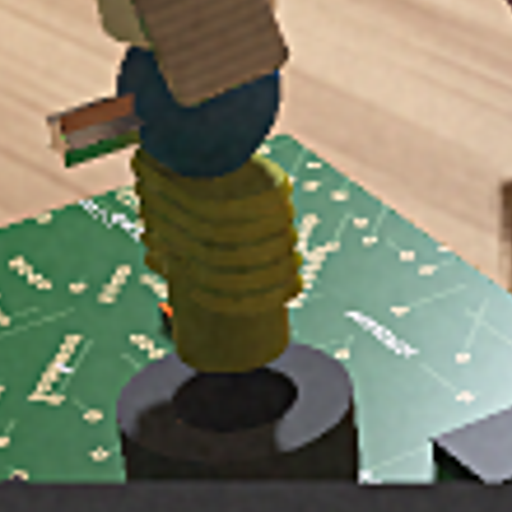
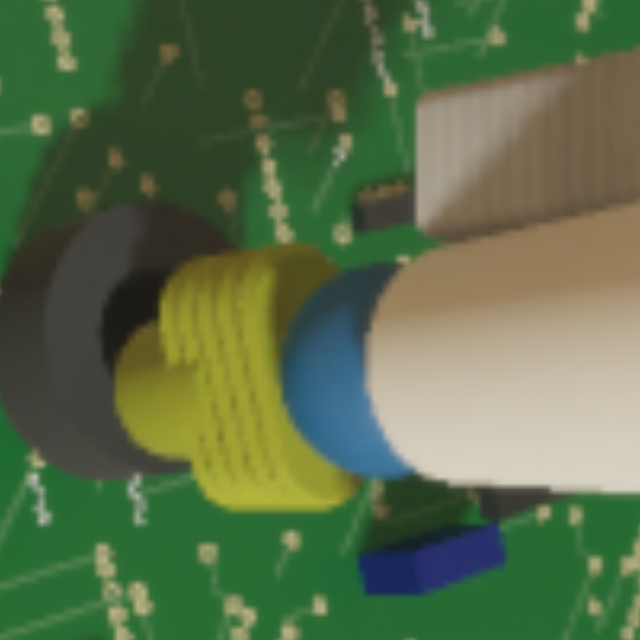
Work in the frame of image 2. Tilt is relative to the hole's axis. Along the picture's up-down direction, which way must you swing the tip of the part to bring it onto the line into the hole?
Downward
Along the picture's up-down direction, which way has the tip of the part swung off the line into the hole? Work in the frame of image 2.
Upward
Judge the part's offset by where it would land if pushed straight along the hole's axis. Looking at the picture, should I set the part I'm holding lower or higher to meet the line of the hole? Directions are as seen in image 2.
higher
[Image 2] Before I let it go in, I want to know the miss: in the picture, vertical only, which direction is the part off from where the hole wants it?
Down
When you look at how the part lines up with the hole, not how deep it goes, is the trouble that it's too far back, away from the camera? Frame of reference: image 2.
No
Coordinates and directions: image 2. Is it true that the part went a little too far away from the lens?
No
